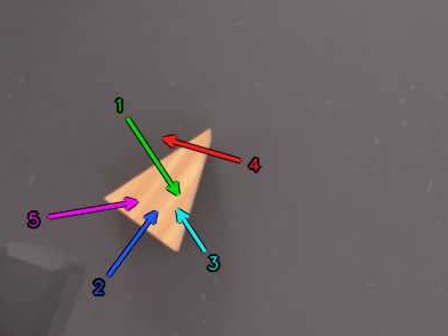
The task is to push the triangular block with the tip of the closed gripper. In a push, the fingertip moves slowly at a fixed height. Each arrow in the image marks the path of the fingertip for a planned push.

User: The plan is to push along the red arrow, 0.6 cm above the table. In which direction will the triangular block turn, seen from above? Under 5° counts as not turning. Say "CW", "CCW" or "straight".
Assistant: CCW
